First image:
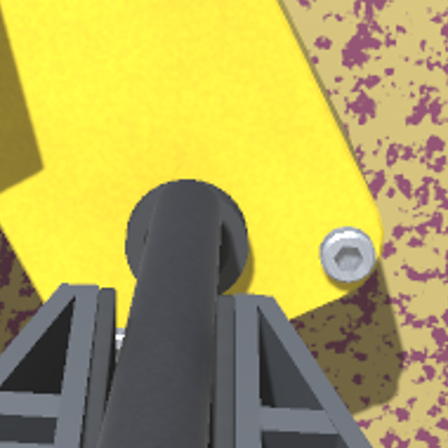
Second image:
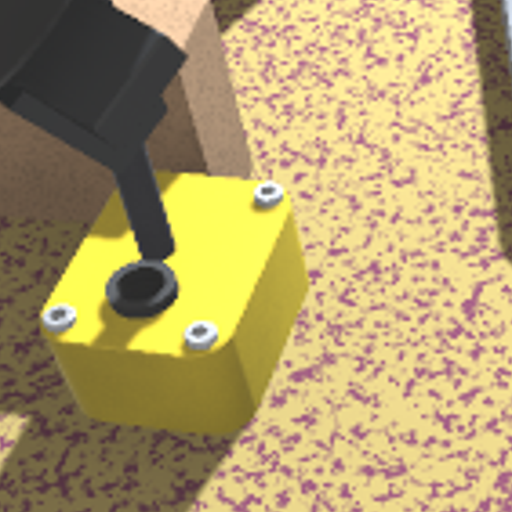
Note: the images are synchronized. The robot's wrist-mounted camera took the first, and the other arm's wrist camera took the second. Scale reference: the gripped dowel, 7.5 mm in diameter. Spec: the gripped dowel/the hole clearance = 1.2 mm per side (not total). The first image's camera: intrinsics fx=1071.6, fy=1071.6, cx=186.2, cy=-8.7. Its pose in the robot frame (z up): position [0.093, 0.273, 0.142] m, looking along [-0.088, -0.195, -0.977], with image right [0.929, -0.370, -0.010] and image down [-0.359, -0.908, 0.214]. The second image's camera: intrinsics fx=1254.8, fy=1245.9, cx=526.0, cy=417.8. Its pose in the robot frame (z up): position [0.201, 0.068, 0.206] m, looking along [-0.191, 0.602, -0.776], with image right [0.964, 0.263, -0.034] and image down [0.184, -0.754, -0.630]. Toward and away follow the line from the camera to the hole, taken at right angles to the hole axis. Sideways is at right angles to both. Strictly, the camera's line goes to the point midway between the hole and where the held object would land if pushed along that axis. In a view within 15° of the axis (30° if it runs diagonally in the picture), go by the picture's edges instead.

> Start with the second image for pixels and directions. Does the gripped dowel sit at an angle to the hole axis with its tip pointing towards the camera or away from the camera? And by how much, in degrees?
4° towards
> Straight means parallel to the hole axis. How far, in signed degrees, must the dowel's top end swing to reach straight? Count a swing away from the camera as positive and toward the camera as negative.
-4°
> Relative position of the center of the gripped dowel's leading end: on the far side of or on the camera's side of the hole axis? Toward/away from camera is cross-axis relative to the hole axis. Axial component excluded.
far side
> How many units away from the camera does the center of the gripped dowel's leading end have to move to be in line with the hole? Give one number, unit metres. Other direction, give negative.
-0.003
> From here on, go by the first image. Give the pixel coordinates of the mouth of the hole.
x=186, y=247
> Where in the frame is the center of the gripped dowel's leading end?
x=187, y=213
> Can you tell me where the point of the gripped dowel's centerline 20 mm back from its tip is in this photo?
x=175, y=292
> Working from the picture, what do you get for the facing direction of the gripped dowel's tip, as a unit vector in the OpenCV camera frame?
[0.05, -0.16, 0.99]
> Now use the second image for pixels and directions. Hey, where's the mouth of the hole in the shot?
x=140, y=283
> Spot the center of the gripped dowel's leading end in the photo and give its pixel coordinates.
x=158, y=250
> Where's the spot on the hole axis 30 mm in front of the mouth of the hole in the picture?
x=96, y=168
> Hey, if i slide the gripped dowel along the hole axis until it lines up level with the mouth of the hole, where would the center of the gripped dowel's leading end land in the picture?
x=163, y=266
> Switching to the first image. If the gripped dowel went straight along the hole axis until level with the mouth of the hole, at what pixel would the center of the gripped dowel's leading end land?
x=187, y=196
